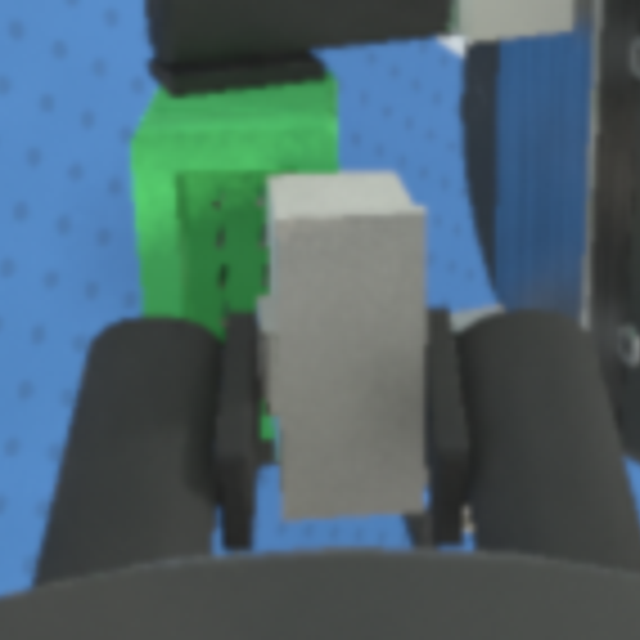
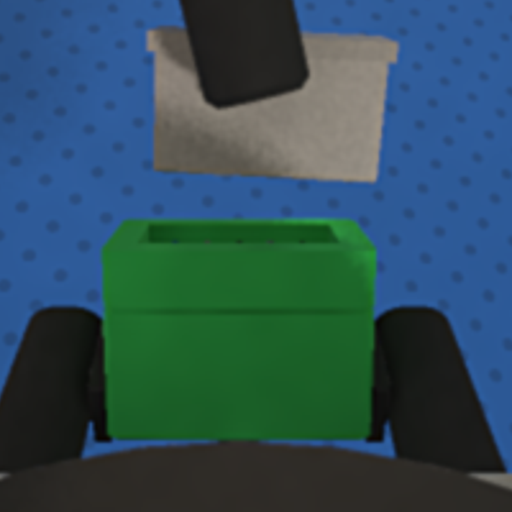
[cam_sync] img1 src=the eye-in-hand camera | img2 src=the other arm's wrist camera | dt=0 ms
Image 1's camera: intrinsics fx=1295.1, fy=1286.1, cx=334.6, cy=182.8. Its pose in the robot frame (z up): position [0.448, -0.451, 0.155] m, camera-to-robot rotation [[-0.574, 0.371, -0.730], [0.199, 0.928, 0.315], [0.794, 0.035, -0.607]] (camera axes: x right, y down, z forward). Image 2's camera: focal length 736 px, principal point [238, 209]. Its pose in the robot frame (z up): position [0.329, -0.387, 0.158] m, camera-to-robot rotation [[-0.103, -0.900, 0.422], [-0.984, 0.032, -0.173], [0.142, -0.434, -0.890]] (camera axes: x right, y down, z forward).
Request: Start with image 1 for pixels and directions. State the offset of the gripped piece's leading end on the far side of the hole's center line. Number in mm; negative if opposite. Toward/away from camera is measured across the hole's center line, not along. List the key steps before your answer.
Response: Image 1: leading end at [332, 302], hole at [241, 290]
Image 2: leading end at [264, 166], hole at [238, 233]
Let g be the gap along the axis, d the offset away from image 1's camera, and s the offset to the right in image 1
s ≈ 8.4 mm
In image 1 it looks -0.2 mm out along the axis: 0.4 g + 0.91 d - 0.08 s = -0.2
In image 2 it looks 7.7 mm out along the axis: 0.98 g + 0.02 d - 0.21 s = 7.7
Solving: g = 9.7 mm, d = -3.8 mm
Final answer: -3.8
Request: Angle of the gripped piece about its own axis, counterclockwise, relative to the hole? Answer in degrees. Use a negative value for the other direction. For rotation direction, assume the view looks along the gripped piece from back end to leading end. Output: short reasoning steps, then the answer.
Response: Across its leading end, its midline runs from [270, 305] to [393, 299]
Matched to the hole, that would run from [270, 306] to [393, 298]
So it's rolled about 1° clockwise
Final answer: -1
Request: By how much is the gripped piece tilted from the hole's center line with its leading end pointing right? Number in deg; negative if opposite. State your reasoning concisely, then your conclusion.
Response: Leading end at [332, 302]
10 mm back along its center line: [345, 346]
If it were straight, that would be at [332, 352]
The difference has a component of 12.4 px right
At about 12.31 px/mm, that's 12.4 / 12.31 = 1.0 mm
Its back end leans asin(1.0 / 10) = 6° that way, so its leading end points left
Final answer: -6
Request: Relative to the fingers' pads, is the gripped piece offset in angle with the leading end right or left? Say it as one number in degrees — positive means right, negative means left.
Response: -6
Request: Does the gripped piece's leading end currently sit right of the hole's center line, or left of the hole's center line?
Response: Right
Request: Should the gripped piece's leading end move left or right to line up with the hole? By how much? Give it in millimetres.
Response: Left, 8.4 mm
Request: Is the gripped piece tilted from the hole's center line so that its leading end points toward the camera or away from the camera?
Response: Away
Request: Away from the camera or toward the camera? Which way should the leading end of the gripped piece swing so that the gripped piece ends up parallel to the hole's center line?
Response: Toward
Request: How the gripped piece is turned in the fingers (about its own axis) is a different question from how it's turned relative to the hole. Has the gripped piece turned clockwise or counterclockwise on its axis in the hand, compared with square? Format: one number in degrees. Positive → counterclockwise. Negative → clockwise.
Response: 0
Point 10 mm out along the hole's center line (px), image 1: [234, 335]
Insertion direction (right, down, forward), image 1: [0.00, -0.32, 0.95]
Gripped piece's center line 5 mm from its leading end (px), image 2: [266, 123]
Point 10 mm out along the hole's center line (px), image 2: [238, 156]
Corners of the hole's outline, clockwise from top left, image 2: [148, 224], [329, 224], [340, 243], [137, 243]
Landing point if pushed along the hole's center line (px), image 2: [263, 249]
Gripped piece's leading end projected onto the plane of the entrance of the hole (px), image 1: [331, 260]
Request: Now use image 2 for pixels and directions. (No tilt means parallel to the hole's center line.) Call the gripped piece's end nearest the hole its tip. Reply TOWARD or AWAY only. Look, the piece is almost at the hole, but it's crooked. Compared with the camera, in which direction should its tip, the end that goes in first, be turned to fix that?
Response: TOWARD
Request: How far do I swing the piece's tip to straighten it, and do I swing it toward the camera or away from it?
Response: 6°, toward the camera
